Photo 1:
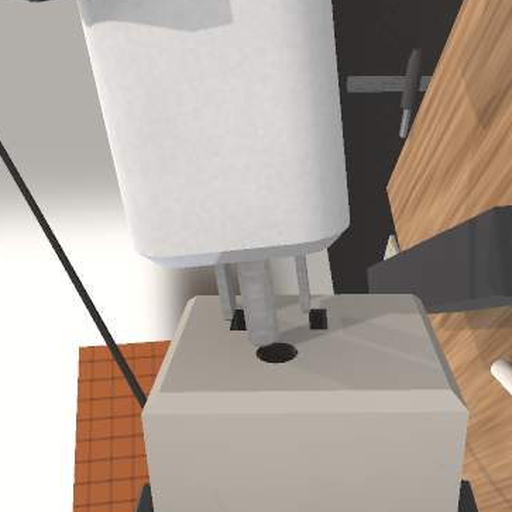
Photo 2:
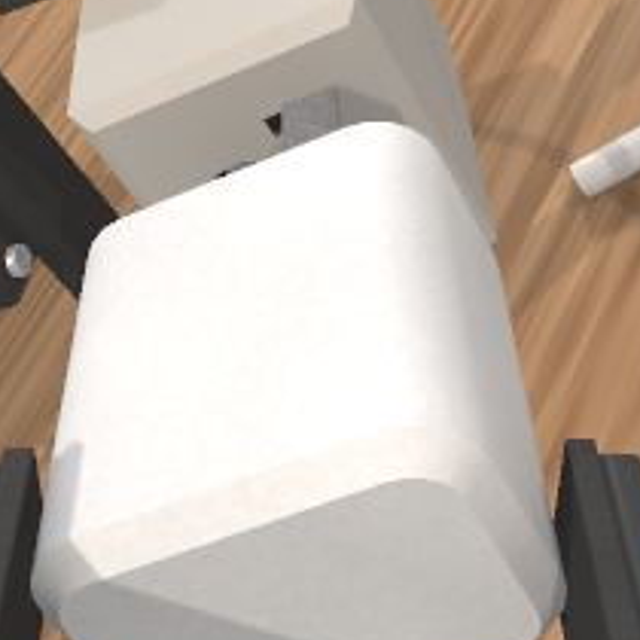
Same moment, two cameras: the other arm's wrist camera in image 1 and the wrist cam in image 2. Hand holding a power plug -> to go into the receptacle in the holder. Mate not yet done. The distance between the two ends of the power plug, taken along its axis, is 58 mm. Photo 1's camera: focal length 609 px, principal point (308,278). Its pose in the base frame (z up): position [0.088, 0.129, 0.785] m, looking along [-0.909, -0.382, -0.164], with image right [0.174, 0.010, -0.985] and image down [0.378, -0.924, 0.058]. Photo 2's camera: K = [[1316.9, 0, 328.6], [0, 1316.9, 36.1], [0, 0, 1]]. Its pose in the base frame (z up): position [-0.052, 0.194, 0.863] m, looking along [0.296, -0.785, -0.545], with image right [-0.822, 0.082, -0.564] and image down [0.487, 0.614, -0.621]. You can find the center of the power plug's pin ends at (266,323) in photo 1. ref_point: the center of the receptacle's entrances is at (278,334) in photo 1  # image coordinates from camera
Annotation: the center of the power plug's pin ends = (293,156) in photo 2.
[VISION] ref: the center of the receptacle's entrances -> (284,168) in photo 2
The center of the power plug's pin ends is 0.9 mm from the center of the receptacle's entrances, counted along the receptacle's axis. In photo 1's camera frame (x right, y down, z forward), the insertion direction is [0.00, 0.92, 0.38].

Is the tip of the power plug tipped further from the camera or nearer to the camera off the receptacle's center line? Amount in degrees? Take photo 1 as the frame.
Nearer, 0.7 degrees
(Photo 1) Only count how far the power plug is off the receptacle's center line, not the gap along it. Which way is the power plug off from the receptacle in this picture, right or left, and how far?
Left, 1.8 mm
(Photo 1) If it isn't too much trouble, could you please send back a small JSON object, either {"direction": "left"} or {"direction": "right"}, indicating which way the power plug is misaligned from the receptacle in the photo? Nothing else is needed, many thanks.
{"direction": "left"}
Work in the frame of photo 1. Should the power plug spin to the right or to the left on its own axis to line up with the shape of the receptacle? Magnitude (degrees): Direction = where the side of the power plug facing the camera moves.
0.0 degrees
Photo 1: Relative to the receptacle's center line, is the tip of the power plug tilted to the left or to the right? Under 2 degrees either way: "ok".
Right
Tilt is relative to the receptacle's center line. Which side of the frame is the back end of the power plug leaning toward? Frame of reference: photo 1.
Left
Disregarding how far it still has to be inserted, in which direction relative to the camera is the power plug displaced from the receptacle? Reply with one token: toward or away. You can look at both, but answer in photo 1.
away
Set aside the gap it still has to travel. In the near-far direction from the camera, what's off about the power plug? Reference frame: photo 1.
It's too far from the camera.
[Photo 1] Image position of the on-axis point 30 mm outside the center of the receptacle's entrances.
(273,141)
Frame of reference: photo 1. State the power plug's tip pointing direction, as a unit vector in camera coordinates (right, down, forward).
[0.11, 0.92, 0.38]
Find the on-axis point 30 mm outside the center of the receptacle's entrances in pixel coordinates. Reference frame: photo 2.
(298,382)
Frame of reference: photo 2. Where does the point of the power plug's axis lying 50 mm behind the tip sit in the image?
(301,533)
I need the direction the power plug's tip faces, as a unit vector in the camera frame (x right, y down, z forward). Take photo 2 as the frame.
[-0.04, -0.53, 0.85]
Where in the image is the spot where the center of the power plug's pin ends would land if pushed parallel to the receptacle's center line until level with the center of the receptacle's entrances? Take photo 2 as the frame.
(293,151)
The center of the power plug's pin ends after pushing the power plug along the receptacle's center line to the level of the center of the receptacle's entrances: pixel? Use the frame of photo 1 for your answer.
(266,328)
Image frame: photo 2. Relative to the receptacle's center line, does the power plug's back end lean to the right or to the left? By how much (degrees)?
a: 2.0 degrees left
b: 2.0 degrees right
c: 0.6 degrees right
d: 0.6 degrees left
a
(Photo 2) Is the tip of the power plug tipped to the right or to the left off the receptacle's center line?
Right
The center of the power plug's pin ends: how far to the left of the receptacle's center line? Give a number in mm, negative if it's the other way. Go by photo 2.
-1.2
